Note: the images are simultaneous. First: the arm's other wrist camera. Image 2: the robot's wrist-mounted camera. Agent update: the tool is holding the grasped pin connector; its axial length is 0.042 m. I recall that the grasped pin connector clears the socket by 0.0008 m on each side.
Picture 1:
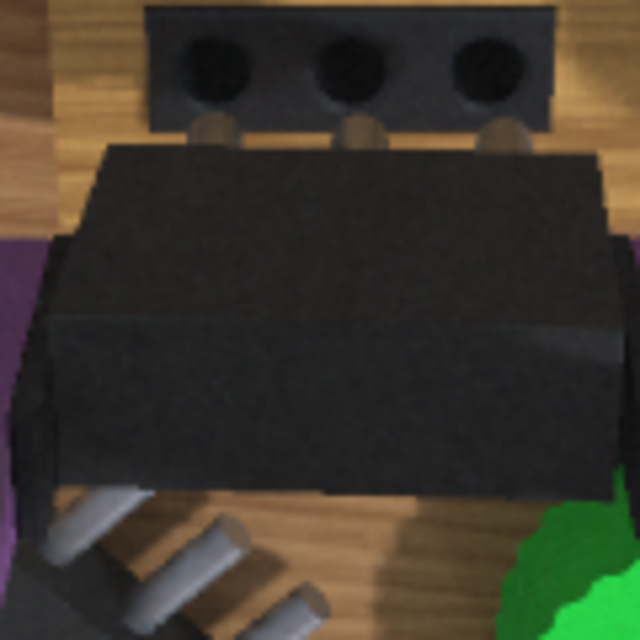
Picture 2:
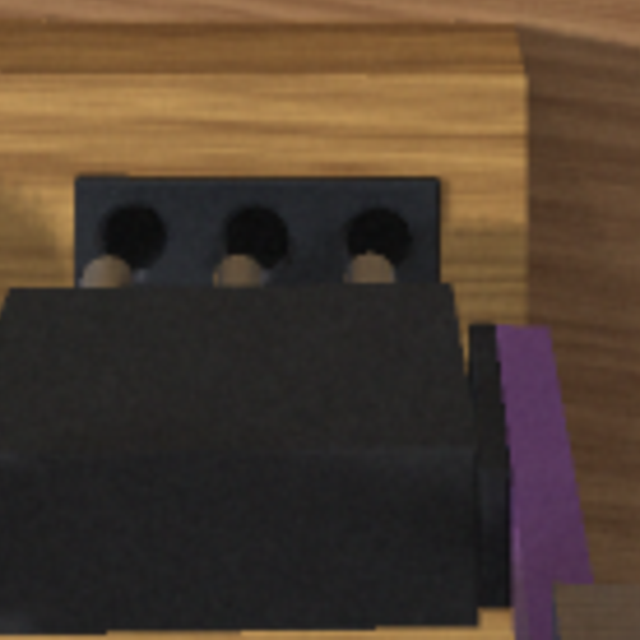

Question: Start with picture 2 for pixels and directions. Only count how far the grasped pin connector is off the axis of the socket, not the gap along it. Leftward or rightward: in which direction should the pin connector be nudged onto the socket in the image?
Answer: Rightward

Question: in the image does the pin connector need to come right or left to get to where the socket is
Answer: right

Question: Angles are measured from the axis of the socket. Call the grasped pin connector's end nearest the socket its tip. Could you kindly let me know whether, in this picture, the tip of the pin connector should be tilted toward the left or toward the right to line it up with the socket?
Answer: The tip should be tilted toward the right.

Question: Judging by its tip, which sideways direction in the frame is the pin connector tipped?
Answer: Left

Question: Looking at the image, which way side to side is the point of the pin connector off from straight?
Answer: Left
